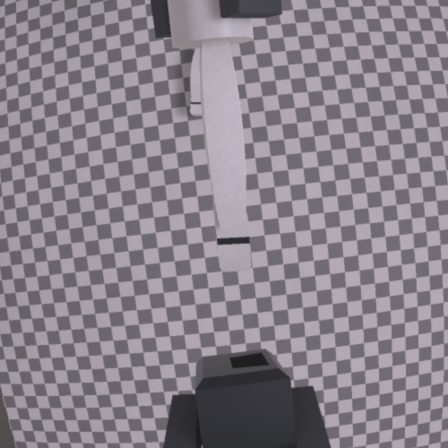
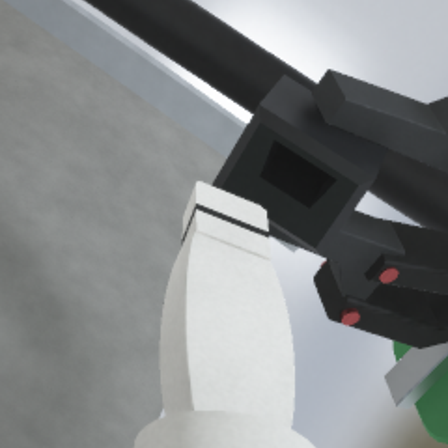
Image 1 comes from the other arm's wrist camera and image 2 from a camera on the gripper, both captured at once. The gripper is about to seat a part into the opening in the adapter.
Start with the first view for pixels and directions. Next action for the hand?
Tilt the part's tail end 22° further from the camera, pivoting on its tip. Shift the part 0.8 mm to the right and 8.0 mm nearer to the camera. Then slide it straight in.
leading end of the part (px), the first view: (233, 263)
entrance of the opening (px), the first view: (248, 360)
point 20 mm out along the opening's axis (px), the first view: (239, 280)
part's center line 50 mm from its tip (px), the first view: (215, 65)
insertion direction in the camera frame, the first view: [0.12, 0.99, -0.02]
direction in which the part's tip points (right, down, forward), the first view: [0.10, 0.93, 0.36]
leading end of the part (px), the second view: (220, 207)
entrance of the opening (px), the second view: (295, 176)
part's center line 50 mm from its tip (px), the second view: (229, 430)
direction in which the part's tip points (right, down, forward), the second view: [0.03, -0.55, 0.83]
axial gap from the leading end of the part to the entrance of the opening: 24.1 mm
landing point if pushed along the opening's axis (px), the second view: (259, 155)
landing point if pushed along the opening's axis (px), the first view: (244, 354)
